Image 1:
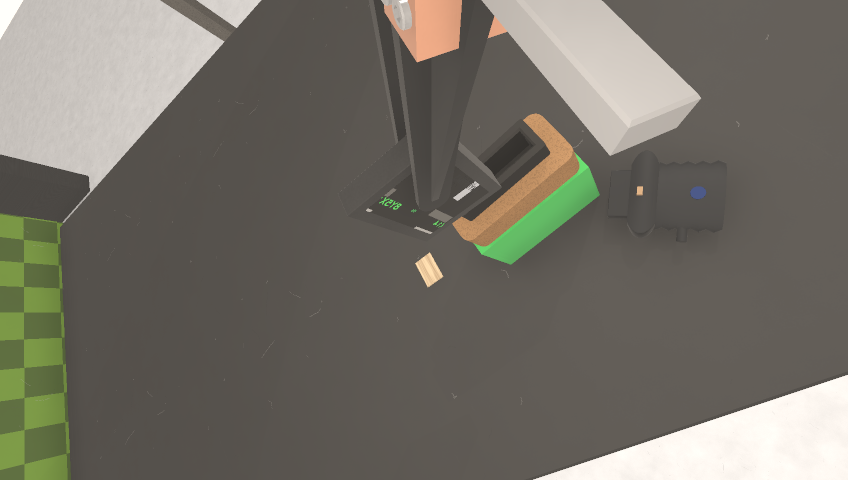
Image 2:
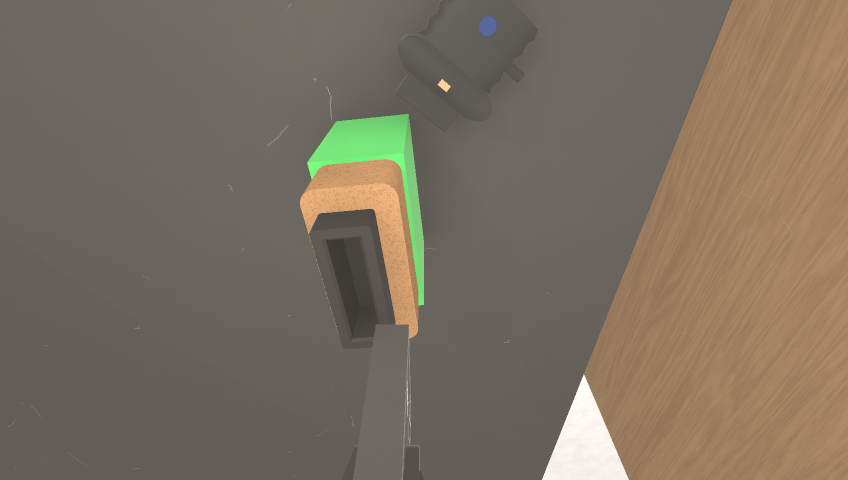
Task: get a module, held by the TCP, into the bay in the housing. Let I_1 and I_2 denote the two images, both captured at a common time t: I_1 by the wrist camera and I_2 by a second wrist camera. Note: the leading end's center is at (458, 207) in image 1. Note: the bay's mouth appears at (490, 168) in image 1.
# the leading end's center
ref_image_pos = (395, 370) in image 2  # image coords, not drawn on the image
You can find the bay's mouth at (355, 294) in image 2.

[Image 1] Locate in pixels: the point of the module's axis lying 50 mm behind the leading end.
(406, 178)

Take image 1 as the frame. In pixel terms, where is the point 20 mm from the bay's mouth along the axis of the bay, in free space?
(477, 156)

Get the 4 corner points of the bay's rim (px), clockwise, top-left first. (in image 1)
(452, 190), (519, 130), (532, 144), (463, 205)

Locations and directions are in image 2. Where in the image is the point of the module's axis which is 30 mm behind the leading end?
(388, 450)

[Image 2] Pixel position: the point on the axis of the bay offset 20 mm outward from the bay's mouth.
(346, 332)

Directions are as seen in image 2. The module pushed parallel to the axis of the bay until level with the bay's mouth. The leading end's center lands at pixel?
(397, 336)

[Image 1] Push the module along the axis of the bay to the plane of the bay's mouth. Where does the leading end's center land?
(471, 214)

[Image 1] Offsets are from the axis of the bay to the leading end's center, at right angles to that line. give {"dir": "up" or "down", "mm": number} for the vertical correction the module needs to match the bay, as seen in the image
{"dir": "up", "mm": 24}

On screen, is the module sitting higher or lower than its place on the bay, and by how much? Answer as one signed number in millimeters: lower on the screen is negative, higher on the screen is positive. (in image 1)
-24 mm

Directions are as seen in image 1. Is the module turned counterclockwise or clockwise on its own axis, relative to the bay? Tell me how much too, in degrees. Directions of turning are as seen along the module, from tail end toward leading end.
Clockwise, 6 deg

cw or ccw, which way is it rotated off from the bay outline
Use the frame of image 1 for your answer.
cw

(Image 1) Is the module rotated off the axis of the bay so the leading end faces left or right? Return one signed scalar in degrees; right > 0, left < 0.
0
